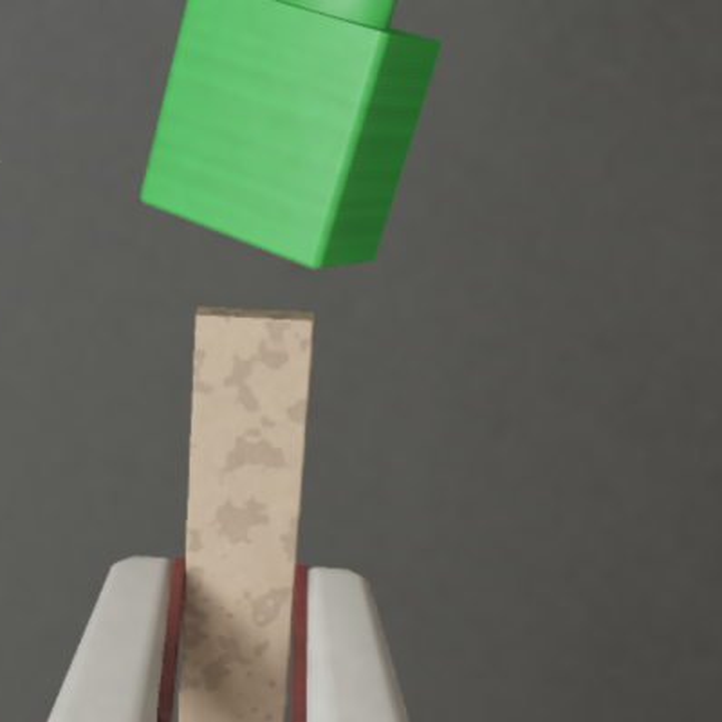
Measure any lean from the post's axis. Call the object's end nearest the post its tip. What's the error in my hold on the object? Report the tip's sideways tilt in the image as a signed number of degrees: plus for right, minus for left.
-12°
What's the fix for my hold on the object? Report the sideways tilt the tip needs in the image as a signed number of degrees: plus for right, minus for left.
12°
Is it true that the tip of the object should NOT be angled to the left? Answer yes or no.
yes
